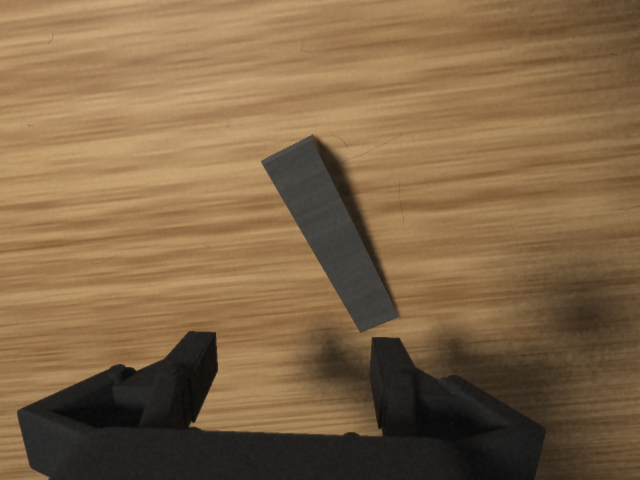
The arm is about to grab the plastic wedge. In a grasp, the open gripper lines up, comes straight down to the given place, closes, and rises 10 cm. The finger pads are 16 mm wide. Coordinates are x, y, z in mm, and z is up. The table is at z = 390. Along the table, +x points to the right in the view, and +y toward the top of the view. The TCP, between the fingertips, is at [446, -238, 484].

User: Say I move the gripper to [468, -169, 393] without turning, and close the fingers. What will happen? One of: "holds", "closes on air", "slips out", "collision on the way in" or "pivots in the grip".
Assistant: collision on the way in

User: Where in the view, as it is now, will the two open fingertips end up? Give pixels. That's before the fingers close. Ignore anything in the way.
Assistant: [294, 144] and [398, 147]

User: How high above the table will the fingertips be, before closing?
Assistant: 3 mm

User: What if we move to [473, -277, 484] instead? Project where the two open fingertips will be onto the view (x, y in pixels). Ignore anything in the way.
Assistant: [291, 437] and [434, 442]

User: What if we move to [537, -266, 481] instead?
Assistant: [456, 411] and [601, 415]

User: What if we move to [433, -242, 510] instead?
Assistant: [151, 409] and [335, 415]

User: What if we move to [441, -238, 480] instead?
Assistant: [206, 344] and [355, 349]
